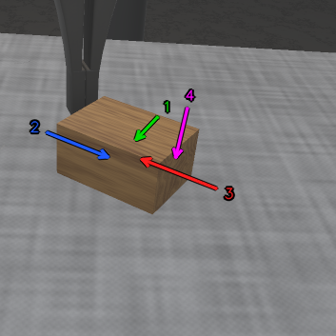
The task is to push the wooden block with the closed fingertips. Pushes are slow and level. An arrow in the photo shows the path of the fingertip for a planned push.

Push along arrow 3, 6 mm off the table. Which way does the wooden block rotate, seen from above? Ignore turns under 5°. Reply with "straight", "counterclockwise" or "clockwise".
counterclockwise
